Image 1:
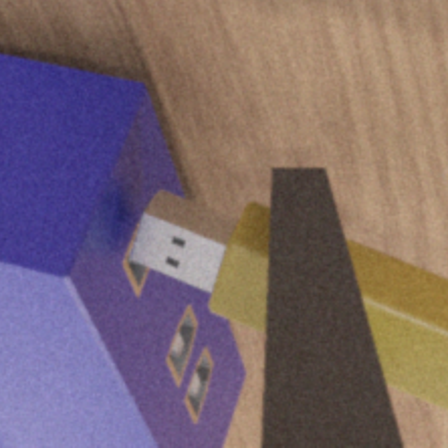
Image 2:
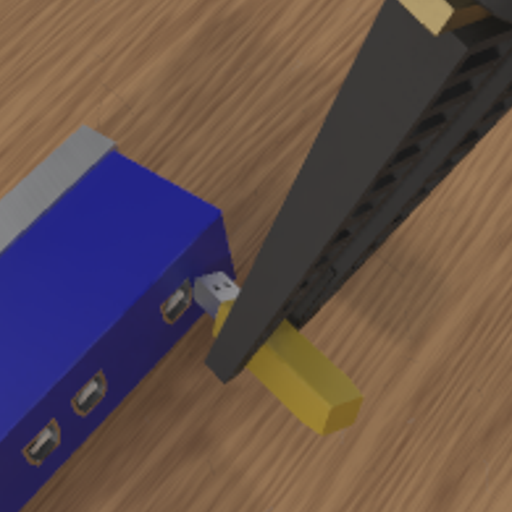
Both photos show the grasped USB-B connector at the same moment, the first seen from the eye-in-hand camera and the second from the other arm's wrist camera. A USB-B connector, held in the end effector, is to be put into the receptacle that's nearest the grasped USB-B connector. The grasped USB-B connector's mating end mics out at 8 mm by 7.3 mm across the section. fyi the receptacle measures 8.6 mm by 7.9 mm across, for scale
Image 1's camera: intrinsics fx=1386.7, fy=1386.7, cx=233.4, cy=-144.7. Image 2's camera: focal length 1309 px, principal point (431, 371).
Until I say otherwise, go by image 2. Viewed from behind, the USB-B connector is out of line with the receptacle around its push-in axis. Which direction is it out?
Clockwise
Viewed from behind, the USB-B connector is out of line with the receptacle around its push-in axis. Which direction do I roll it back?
Counterclockwise
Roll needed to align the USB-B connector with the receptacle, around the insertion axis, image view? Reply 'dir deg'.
ccw 28
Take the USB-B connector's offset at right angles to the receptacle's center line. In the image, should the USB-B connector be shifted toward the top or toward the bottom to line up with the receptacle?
Toward the bottom
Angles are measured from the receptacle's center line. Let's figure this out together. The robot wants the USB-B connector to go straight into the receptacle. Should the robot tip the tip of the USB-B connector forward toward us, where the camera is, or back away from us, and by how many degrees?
Forward toward us, 9 degrees.
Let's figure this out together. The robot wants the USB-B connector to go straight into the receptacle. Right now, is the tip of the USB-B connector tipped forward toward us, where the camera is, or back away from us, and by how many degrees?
Back away from us, 9 degrees.
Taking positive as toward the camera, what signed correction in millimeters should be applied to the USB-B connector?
+3.9 mm
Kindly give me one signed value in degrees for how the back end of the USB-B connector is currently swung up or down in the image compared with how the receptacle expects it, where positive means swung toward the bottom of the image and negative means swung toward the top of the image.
+11°
